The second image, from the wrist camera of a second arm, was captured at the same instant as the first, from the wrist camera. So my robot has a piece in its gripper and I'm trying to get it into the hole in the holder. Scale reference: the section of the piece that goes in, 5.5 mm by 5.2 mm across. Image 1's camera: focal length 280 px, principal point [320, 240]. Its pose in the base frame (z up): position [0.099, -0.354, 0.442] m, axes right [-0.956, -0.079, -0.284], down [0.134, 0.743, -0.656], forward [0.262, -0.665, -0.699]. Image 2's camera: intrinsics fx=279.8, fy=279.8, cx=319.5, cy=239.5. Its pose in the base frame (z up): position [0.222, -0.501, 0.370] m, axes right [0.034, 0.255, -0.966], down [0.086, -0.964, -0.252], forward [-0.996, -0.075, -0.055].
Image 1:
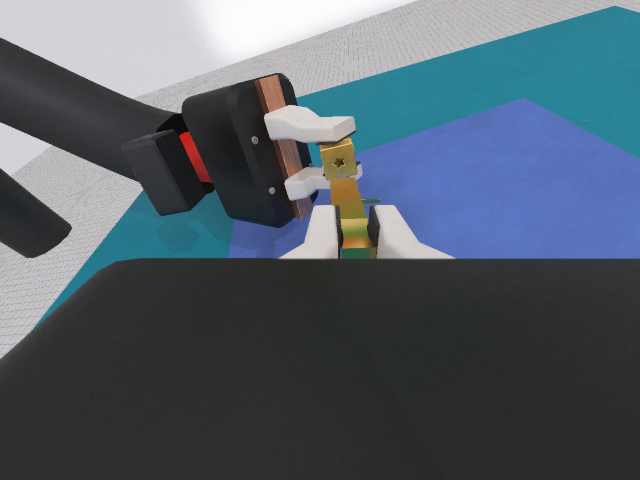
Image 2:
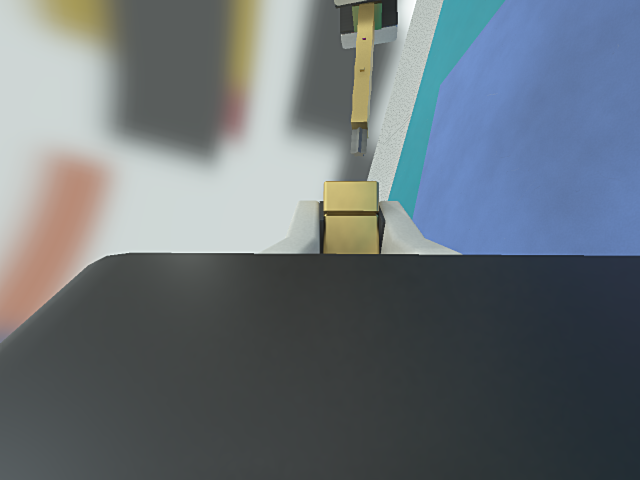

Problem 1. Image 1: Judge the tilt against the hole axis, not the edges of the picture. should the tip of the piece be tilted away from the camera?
yes
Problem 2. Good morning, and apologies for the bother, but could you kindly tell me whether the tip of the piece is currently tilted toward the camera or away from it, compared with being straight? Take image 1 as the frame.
Toward
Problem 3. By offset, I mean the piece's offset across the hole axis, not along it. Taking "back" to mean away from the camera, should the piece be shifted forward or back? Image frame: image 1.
forward
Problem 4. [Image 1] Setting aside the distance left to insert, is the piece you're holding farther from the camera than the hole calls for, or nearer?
Farther
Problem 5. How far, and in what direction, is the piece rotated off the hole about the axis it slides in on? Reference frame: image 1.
12 degrees clockwise
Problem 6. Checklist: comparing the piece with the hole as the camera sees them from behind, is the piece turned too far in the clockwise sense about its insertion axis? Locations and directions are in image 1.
Yes
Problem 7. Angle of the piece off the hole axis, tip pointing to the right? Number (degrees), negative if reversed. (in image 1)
-1
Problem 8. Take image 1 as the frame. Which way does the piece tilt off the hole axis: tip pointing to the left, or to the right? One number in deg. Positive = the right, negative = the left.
-1
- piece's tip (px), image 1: [341, 176]
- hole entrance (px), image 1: [339, 162]
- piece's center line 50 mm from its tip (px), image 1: [351, 229]
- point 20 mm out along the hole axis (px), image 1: [340, 175]
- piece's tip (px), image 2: [358, 154]
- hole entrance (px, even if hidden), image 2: [348, 187]
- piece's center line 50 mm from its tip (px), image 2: [367, 20]
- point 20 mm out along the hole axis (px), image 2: [348, 131]
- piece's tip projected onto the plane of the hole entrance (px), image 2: [358, 187]
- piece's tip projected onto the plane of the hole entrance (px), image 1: [339, 168]
